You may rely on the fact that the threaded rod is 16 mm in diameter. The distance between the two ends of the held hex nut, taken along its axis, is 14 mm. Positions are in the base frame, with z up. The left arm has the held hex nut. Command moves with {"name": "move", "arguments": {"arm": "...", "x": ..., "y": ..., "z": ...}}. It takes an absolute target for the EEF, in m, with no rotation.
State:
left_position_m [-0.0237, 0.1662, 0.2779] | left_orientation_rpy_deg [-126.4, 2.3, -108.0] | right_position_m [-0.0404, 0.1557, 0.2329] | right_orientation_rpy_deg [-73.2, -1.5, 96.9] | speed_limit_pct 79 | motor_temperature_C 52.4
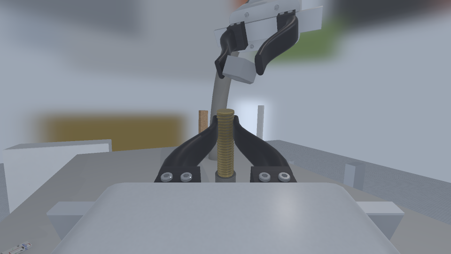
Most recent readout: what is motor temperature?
52.4 C
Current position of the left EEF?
[-0.0237, 0.1662, 0.2779]
